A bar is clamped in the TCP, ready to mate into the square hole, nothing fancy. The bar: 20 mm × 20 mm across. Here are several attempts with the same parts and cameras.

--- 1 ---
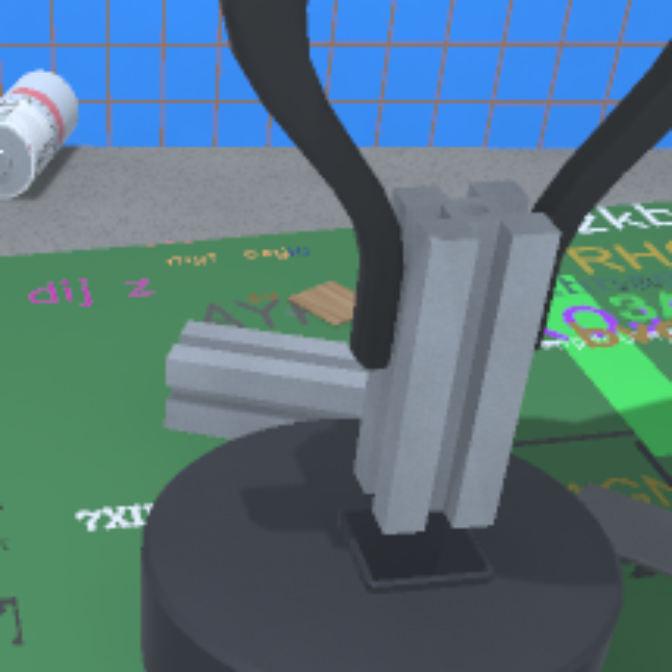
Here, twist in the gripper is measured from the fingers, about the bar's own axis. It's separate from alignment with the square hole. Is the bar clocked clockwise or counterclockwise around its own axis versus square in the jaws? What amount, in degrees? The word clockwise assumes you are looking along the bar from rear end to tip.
0.0°
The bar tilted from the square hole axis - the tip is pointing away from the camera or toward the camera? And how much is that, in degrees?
0.0°
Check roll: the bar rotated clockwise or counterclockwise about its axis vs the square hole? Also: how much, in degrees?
0.0°
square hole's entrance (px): [413, 540]

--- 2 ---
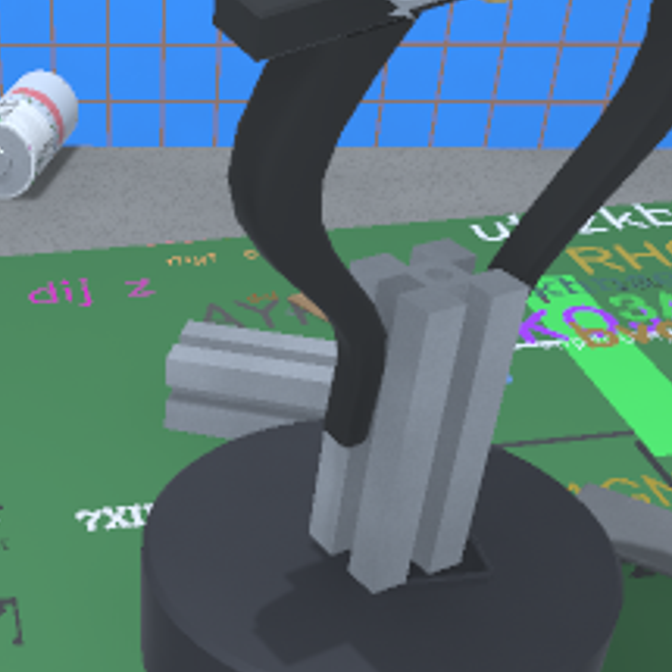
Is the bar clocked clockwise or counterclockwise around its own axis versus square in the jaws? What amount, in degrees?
clockwise, 0.4°
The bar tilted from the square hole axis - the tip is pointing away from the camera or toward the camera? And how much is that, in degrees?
toward, 0.7°
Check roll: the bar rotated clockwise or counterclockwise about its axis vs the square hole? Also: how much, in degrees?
counterclockwise, 21.0°
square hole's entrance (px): [413, 540]

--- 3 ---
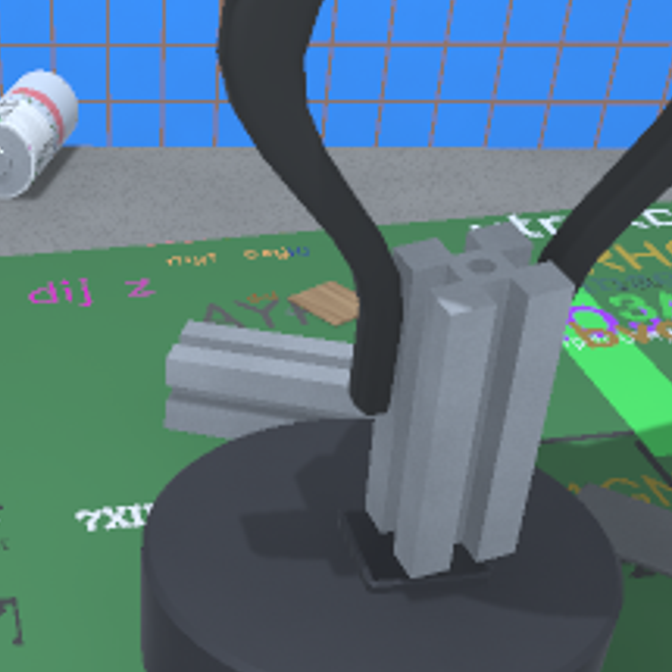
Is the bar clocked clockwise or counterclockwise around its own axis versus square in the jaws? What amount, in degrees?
counterclockwise, 8.9°
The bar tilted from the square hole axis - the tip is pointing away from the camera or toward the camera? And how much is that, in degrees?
away, 6.5°
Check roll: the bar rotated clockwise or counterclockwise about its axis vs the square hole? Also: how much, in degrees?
counterclockwise, 8.7°
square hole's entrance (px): [413, 540]

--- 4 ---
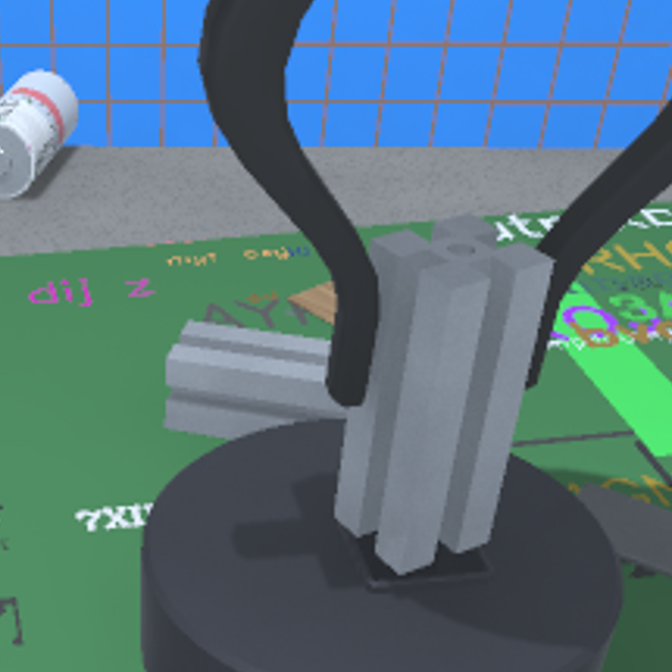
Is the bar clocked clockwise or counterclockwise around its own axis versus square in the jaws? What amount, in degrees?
counterclockwise, 21.0°
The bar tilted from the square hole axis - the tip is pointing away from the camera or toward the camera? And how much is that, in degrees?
toward, 0.1°
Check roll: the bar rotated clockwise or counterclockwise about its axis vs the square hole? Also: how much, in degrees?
counterclockwise, 21.0°
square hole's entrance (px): [413, 540]

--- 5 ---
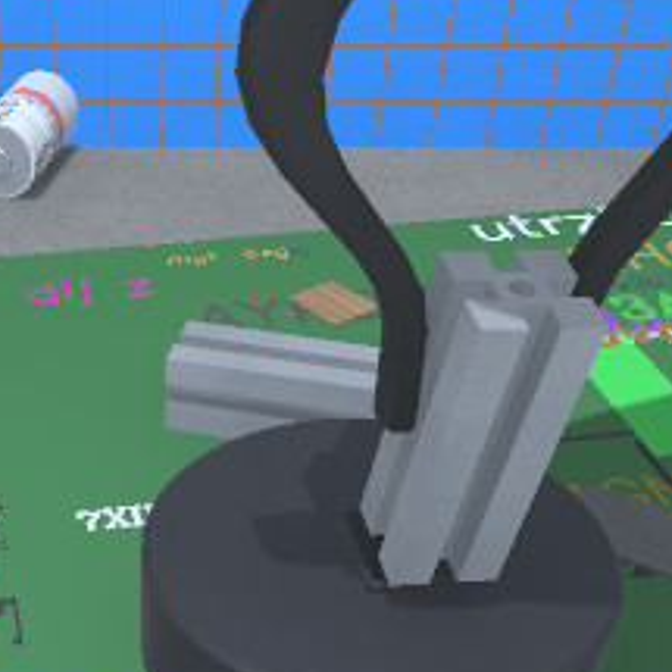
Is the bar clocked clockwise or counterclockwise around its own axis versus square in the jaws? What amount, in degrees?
clockwise, 0.5°
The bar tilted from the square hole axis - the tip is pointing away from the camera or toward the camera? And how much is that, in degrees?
away, 6.1°
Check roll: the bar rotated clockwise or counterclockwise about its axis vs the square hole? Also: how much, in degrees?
counterclockwise, 1.3°
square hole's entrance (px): [413, 540]

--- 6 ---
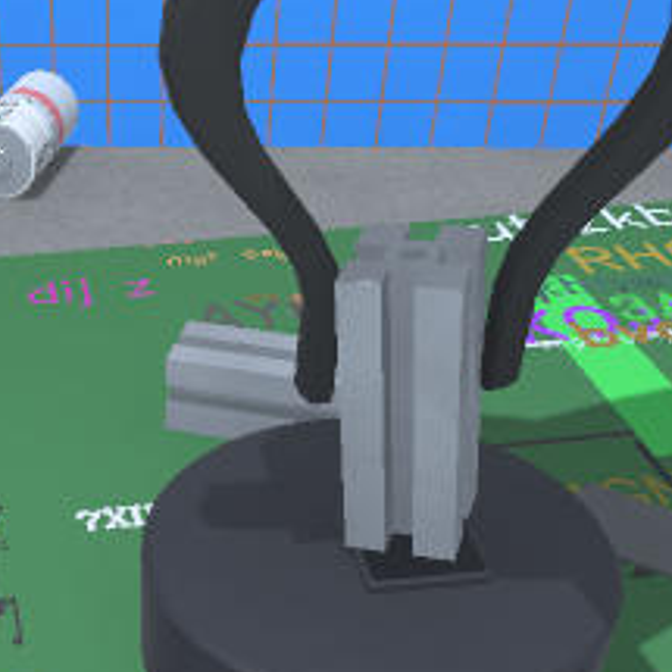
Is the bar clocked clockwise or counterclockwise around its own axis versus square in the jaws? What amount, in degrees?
clockwise, 29.9°
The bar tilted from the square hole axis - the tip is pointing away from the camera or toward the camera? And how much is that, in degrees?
away, 3.8°
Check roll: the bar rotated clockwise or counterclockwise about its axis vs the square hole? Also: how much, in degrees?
clockwise, 30.0°
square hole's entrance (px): [413, 540]

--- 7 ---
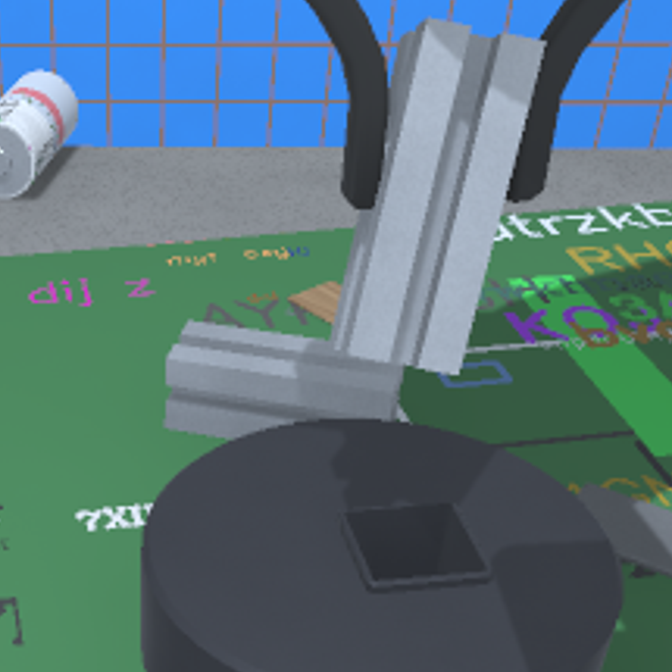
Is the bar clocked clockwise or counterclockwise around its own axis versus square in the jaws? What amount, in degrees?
clockwise, 2.2°
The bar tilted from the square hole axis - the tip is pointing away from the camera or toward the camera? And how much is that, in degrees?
toward, 27.4°
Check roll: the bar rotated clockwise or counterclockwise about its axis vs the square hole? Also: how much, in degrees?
clockwise, 8.9°
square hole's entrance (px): [413, 540]

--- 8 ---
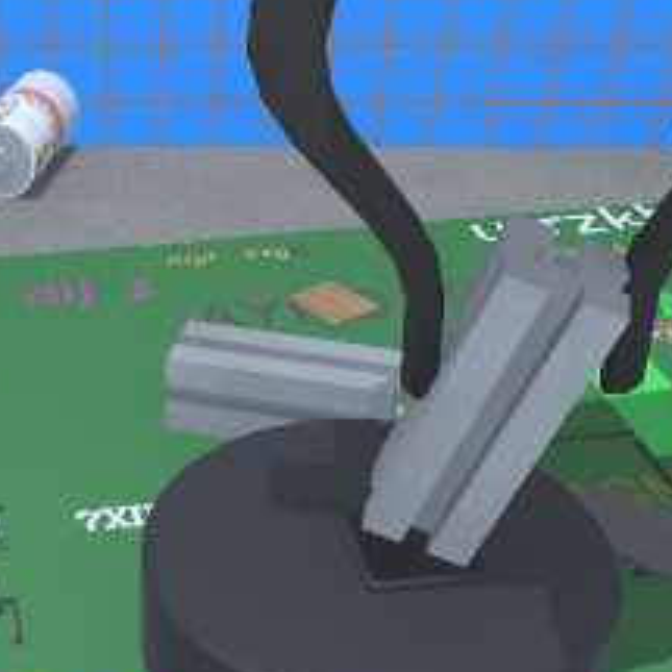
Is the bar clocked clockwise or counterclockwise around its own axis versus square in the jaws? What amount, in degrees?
clockwise, 9.5°
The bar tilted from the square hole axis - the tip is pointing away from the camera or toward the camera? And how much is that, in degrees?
away, 3.3°
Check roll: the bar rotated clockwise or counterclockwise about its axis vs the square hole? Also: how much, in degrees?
clockwise, 21.7°
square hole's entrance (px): [413, 540]
